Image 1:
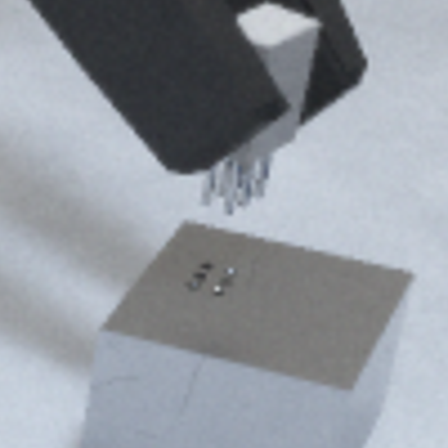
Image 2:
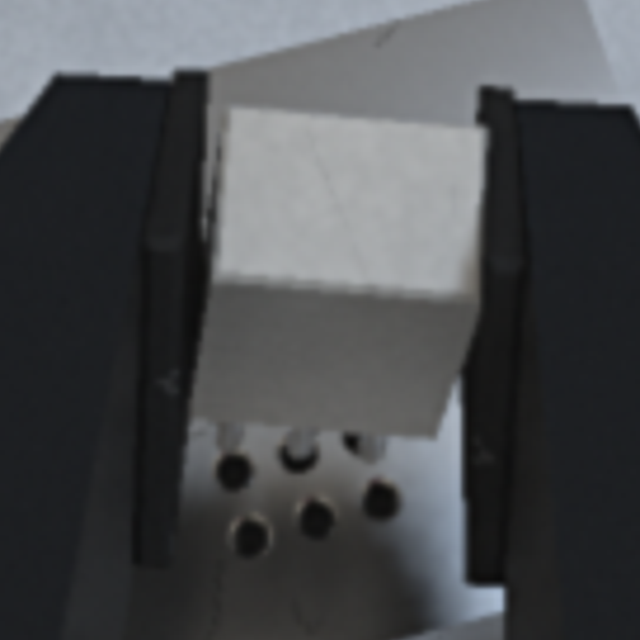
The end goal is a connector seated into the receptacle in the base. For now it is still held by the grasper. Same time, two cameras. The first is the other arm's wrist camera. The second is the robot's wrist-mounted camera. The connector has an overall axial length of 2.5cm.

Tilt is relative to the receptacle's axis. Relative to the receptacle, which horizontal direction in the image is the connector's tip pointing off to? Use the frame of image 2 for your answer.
Left
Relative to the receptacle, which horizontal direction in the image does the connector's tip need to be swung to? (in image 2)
Right
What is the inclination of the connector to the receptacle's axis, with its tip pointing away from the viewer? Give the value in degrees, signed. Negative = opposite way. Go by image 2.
-3
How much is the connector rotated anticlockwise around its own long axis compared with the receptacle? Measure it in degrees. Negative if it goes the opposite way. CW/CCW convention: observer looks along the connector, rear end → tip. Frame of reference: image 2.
-19
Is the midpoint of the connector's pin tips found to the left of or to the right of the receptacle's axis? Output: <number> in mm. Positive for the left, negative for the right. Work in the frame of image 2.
0.6
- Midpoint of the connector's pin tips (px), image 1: (232,200)
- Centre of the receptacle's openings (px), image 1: (212,278)
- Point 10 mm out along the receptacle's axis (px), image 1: (225,209)
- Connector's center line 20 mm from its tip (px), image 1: (260,59)
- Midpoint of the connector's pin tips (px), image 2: (301,408)
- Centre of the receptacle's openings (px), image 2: (307,485)
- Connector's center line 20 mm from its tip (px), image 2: (341,245)
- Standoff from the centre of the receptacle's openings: 11.4 mm
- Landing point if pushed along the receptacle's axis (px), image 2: (296,477)
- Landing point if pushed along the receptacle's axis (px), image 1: (217,278)
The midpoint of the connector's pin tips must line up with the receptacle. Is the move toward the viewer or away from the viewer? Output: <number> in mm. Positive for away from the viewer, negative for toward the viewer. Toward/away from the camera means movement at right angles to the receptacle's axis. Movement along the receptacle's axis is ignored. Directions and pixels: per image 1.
-0.3
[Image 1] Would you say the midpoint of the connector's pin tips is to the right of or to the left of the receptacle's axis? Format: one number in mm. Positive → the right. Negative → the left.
0.6
